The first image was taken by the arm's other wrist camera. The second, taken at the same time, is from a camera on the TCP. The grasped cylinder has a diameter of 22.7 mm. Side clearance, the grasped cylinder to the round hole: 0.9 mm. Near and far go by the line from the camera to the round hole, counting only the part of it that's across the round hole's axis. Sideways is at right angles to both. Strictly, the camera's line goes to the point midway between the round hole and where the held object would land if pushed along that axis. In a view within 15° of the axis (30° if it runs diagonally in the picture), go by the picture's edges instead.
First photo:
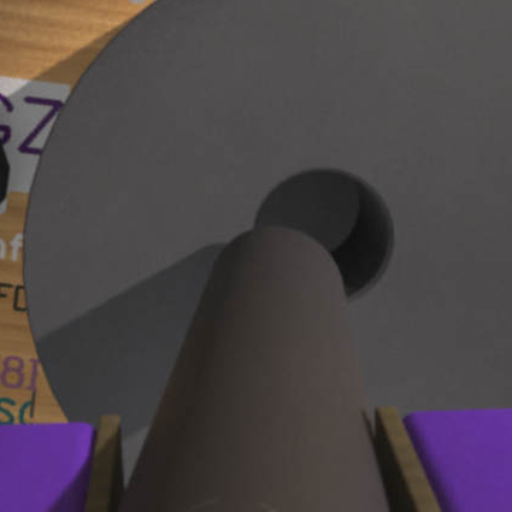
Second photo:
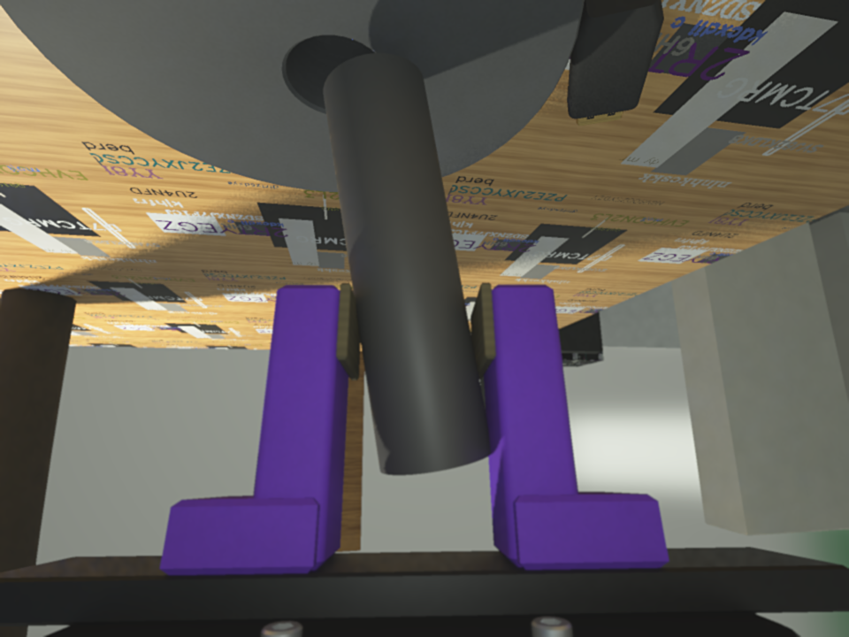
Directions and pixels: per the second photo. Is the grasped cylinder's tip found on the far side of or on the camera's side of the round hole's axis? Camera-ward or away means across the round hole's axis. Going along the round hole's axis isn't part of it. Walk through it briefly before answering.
The second photo: tip at [374, 90], round hole at [338, 80]
The first photo: tip at [275, 293], round hole at [321, 238]
Let g be the gap along the axis, d the offset away from the second photo's camera, and s the offset to the right in the second photo
s ≈ 8.4 mm
In the second photo it looks 0.9 mm out along the axis: 0.76 g + 0.65 d - 0.03 s = 0.9
In the first photo it looks 4.0 mm out along the axis: 0.38 g - 0.74 d - 0.56 s = 4.0
Solving: g = 8.0 mm, d = -7.6 mm
So: Camera's side
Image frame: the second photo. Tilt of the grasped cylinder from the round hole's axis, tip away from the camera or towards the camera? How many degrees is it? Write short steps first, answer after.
If it were straight, the grasped cylinder would be seen about 50° from end-on
It's seen about 54° from end-on
Its tail end leans 54 - 50 = 4° away from the camera, so its tip points towards the camera
So: Towards, 4°
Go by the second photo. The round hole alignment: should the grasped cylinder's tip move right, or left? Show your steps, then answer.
Tip at [374, 90], round hole at [338, 80]
Gap along the axis ≈ 8.1 mm
Pushed straight in, it lands at [375, 60]
Its miss has a component of 36.2 px right
Scale that way ≈ 4.31 px/mm
Offset = 36.2 / 4.31 = 8.4 mm
So: Left
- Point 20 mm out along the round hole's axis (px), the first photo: [347, 284]
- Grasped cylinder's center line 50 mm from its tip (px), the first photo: [260, 470]
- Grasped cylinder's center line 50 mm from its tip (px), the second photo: [410, 306]
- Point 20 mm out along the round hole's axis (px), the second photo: [335, 154]
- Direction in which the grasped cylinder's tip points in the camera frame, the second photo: [-0.17, -0.98, 0.14]
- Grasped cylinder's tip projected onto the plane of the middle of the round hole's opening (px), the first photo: [269, 274]
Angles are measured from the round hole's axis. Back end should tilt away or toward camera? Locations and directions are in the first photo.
away
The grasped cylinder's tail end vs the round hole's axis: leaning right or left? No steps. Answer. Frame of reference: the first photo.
Left
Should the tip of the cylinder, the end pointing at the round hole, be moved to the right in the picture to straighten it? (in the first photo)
No
